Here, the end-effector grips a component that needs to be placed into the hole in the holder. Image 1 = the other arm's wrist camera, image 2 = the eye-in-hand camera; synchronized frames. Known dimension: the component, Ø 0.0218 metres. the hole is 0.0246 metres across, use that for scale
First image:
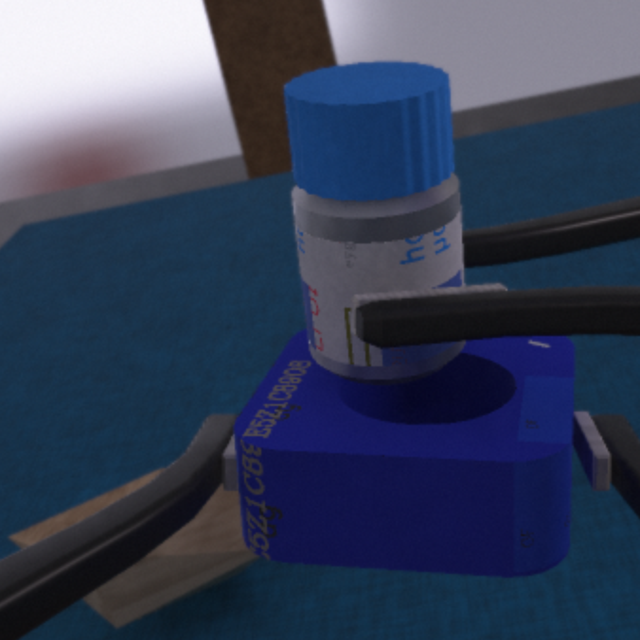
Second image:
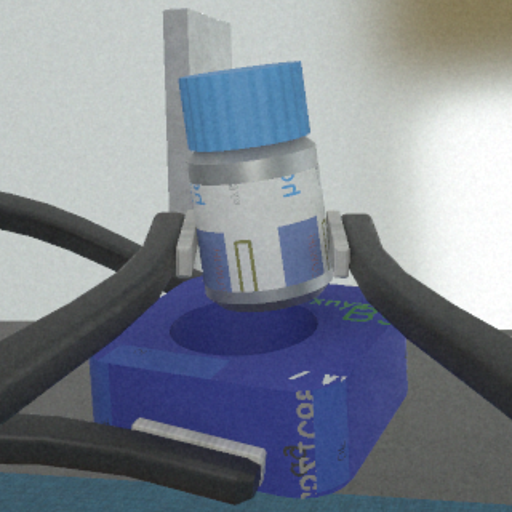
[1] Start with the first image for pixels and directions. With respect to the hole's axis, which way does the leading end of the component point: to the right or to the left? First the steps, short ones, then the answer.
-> Leading end at [389, 352]
30 mm back along its center line: [372, 147]
If it were straight, that would be at [381, 141]
The difference has a component of 9.3 px to the left
At about 7.73 px/mm, that's 9.3 / 7.73 = 1.2 mm
Its back end leans asin(1.2 / 30) = 2° that way, so its leading end points to the right
So: right
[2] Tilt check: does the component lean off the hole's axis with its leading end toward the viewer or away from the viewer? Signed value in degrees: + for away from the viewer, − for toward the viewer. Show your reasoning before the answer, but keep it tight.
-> If it were straight, the component would be seen about 67° from end-on
It's seen about 61° from end-on
Its back end leans 67 - 61 = 6° toward the viewer, so its leading end points away from the viewer
So: 6
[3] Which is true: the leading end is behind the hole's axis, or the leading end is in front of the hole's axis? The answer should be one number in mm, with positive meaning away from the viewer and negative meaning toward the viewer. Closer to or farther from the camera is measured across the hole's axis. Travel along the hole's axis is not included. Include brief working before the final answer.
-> The first image: leading end at [389, 352], hole at [426, 384]
The second image: leading end at [271, 295], hole at [243, 325]
Let g be the gap along the axis, d the offset away from the first image's camera, and s the offset to the right in the first image
s ≈ -5.1 mm
In the first image it looks 4.6 mm out along the axis: 0.91 g + 0.42 d + 0.01 s = 4.6
In the second image it looks 4.9 mm across the axis (right is positive): 0.95 d - 0.3 s = 4.9
Solving: g = 3.5 mm, d = 3.5 mm
So: 3.5
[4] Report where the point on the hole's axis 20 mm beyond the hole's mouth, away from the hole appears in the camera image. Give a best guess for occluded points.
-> [423, 246]
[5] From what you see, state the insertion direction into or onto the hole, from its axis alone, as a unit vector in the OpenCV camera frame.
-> [0.02, 0.95, 0.32]
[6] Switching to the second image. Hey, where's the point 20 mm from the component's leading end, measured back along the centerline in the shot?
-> [255, 179]
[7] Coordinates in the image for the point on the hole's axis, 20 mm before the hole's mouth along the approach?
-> [237, 207]
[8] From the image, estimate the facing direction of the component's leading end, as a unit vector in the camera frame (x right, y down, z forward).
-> [0.14, 0.99, 0.07]
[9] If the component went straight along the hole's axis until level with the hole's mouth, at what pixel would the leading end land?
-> [272, 314]
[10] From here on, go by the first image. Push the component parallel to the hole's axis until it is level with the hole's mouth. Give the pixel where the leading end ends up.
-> [389, 375]
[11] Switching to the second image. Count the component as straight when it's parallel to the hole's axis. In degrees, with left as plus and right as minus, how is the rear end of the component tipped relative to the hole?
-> +5°
